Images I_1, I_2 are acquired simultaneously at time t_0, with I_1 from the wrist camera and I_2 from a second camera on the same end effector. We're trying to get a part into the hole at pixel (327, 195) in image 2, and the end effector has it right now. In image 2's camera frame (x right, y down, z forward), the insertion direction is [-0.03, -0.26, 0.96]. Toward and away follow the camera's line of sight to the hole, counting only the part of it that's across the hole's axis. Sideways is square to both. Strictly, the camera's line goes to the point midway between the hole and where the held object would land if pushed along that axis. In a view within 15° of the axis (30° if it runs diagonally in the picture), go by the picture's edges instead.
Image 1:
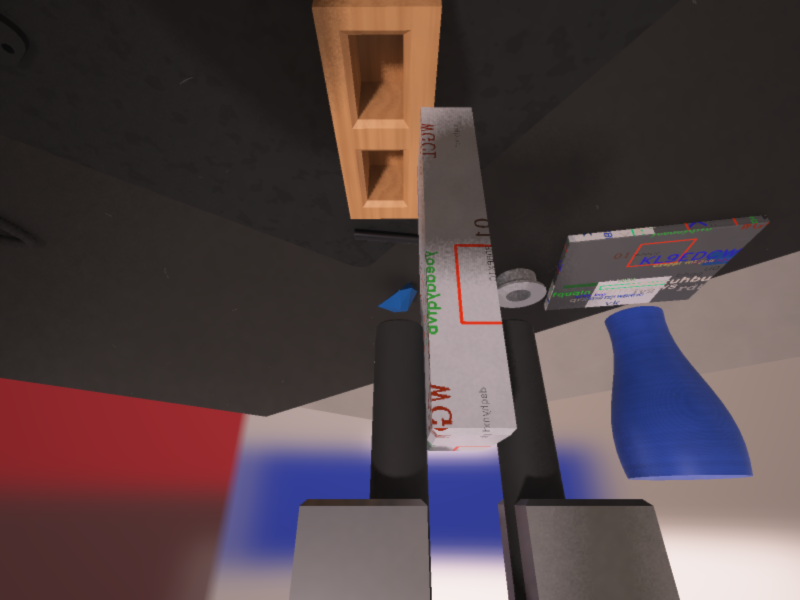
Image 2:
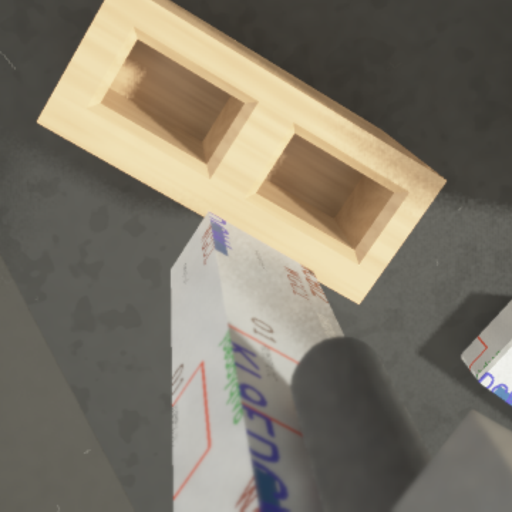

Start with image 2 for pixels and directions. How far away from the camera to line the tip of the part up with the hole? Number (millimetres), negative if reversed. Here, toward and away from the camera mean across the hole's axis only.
-2.7
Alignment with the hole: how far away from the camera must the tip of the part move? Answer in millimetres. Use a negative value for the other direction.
-2.7
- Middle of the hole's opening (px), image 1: (378,85)
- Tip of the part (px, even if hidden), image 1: (441,142)
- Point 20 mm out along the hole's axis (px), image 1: (376,128)
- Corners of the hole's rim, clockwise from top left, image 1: (347,38), (403,38), (403,123), (357,123)
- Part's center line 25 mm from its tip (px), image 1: (446,201)
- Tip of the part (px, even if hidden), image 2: (241,268)
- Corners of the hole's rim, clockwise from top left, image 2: (296,134), (397,195), (356,253), (256,195)
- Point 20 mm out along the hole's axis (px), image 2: (348,226)
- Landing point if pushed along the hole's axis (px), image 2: (236,246)
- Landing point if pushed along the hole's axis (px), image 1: (439,116)
